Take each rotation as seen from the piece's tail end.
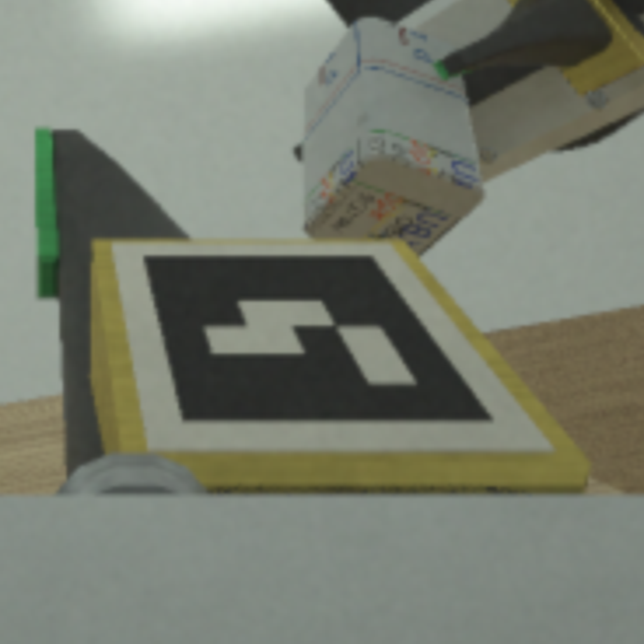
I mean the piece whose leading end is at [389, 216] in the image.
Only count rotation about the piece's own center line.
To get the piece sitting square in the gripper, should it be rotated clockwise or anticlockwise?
Anticlockwise
